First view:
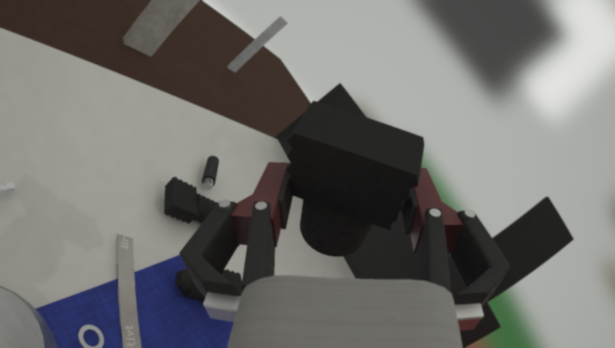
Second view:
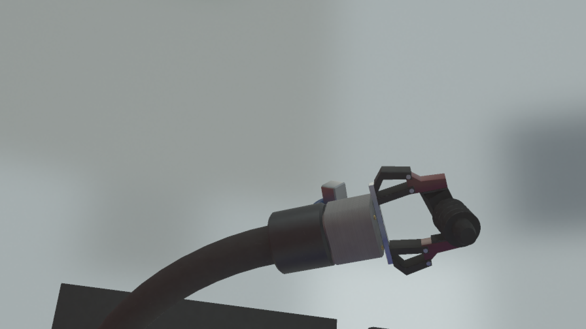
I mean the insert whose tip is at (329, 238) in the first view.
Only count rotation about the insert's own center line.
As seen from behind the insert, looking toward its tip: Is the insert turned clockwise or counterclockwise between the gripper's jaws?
clockwise
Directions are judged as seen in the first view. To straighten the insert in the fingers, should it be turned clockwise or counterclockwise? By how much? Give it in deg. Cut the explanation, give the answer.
counterclockwise, 15 degrees
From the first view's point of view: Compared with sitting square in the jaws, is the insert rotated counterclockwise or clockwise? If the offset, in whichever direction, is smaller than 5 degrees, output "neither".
clockwise
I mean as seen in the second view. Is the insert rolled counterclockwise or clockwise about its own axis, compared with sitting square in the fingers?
counterclockwise
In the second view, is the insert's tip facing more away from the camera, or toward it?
toward
